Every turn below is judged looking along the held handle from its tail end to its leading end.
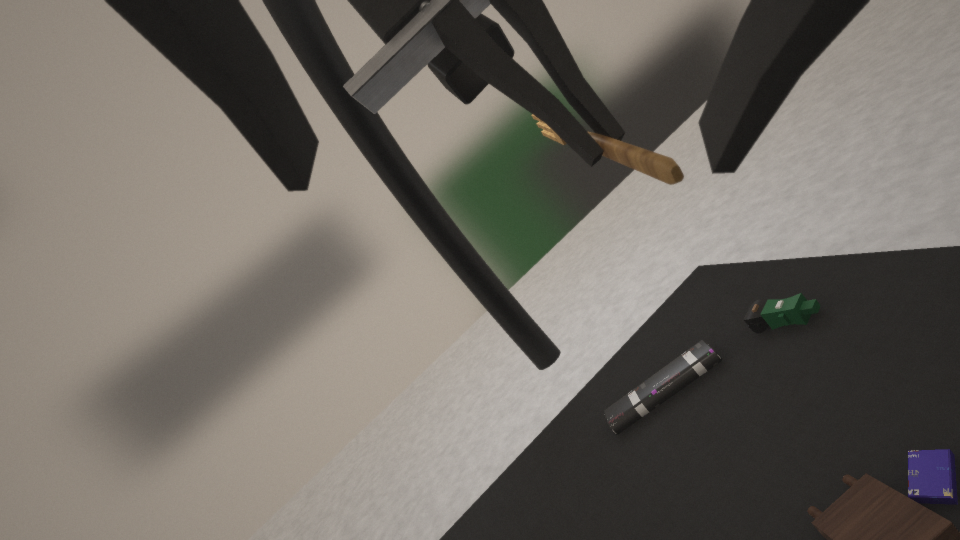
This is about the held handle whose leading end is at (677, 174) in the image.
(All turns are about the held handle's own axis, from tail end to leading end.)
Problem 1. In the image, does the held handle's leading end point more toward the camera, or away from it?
toward
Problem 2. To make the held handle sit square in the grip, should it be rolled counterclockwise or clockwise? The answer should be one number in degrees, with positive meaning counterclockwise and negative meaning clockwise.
-7
